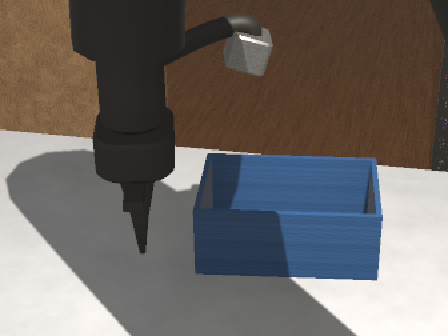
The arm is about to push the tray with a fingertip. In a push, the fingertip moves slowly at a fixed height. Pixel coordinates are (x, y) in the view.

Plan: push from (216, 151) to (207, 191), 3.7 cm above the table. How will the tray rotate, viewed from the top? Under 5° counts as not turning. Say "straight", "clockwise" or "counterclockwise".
counterclockwise
